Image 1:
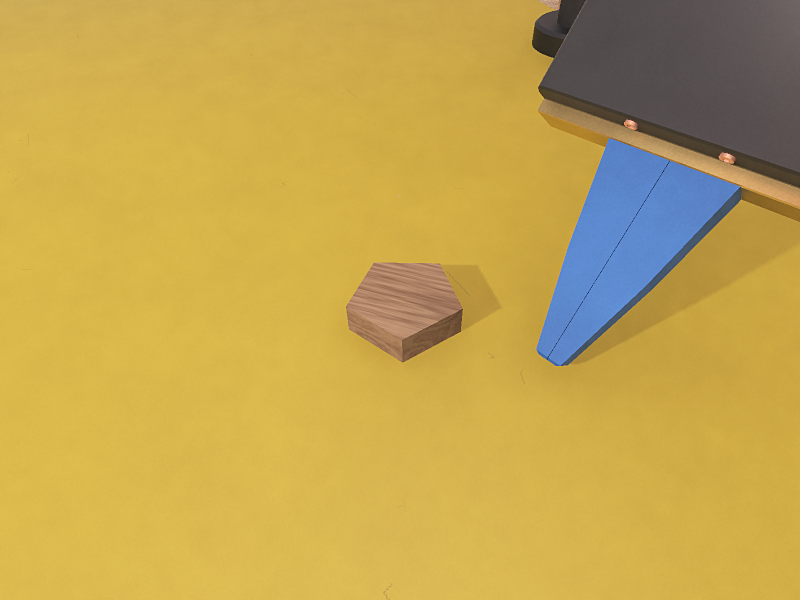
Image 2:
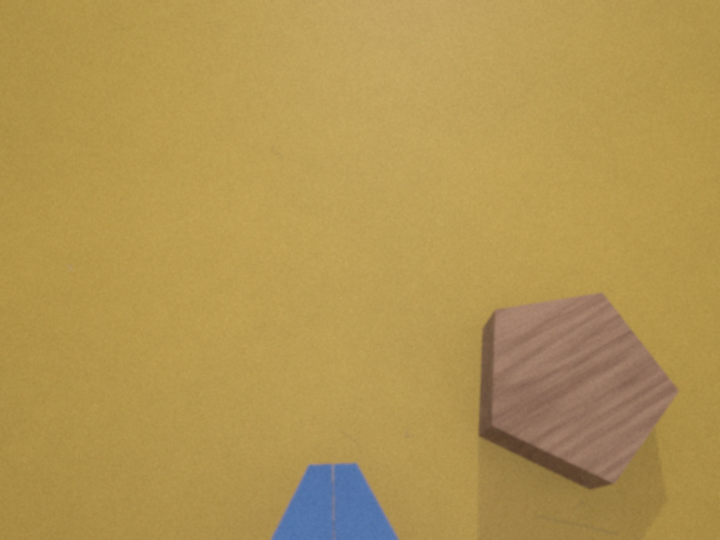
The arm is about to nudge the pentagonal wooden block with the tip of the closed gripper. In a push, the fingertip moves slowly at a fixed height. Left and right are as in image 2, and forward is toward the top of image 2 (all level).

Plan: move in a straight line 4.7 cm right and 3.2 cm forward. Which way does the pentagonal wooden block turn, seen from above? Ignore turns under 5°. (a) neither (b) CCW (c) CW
c

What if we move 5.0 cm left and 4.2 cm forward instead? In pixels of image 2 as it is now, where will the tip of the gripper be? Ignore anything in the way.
(156, 317)

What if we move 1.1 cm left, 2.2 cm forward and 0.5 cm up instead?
(290, 383)
